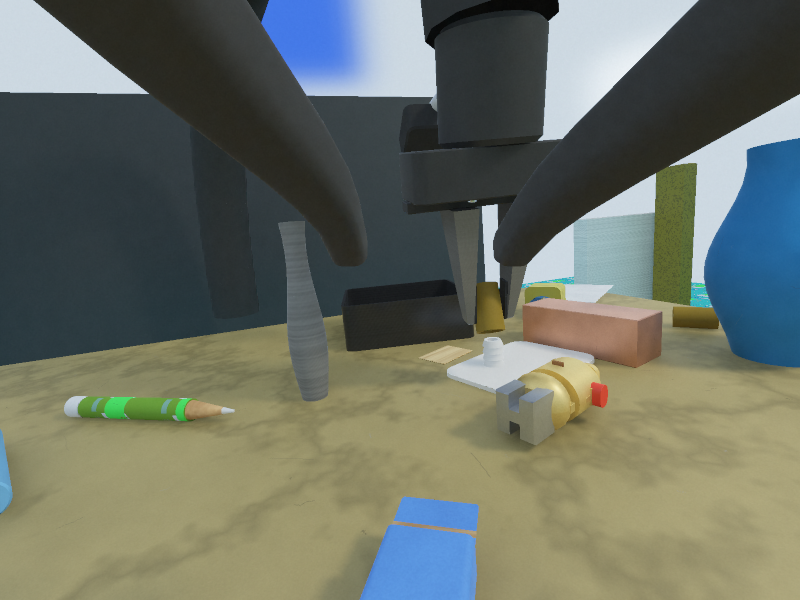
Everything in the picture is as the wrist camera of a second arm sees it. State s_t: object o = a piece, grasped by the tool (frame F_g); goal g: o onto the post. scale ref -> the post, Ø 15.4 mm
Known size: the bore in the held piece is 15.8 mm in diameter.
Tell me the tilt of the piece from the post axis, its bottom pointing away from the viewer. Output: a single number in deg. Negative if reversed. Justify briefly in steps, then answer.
If it were straight, the piece would be seen about 74° from end-on
It's seen about 96° from end-on
Its back end leans 96 - 74 = 22° away from the viewer, so its bottom points toward the viewer
So: -22
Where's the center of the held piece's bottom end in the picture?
(490, 331)
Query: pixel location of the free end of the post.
(492, 339)
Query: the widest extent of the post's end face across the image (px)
17
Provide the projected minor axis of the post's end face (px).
5
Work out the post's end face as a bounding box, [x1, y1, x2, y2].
[484, 336, 500, 341]
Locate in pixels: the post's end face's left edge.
(484, 339)
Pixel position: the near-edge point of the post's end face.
(492, 341)
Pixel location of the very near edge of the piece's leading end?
(490, 330)
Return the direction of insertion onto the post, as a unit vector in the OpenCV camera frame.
[0.09, 0.98, 0.18]
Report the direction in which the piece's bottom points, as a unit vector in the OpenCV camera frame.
[0.10, 0.97, -0.22]
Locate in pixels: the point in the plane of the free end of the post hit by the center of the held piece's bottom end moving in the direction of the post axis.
(492, 353)
